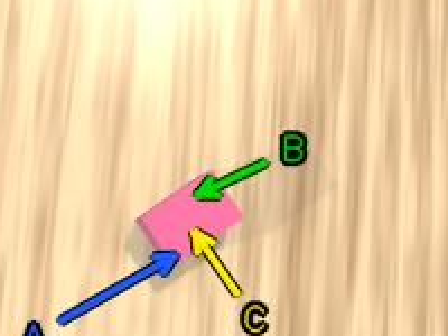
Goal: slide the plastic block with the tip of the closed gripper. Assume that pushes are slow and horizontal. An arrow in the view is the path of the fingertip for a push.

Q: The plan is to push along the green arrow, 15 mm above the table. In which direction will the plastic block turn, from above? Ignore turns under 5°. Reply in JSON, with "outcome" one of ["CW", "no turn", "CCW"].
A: {"outcome": "CCW"}
